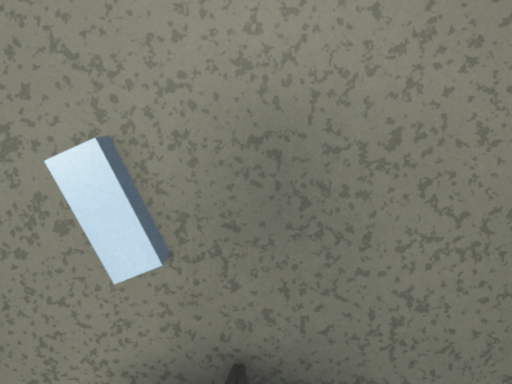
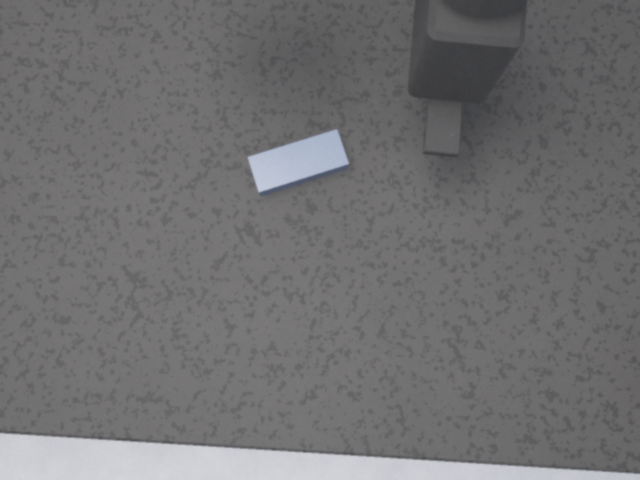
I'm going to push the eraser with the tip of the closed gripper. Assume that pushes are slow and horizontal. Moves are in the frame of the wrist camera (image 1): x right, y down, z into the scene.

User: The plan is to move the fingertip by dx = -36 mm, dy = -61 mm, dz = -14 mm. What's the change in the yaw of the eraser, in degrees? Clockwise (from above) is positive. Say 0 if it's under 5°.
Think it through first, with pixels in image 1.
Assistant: The push goes from (238, 368) to (143, 229).
In image 1, it goes mostly up.
The center of mass is at (111, 210).
The push's line passes right of the center of mass.
Pushing up, right of the center of mass, turns it counterclockwise.
Answer: -9
